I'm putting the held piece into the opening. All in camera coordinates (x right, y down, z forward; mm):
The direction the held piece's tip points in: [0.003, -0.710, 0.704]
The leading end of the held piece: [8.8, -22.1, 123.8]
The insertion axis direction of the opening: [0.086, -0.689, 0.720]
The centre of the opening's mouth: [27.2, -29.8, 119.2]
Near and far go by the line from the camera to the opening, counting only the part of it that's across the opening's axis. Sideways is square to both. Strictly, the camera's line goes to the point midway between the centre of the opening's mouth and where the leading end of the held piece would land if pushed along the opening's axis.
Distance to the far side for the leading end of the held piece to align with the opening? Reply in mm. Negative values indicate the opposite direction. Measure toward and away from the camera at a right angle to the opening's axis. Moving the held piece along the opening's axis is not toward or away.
-6.3
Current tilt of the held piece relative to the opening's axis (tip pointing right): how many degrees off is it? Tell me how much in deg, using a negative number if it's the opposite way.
-5
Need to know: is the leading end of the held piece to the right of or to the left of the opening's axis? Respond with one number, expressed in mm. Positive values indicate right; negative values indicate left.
-19.1
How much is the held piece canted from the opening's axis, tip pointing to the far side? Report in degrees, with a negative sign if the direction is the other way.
-2
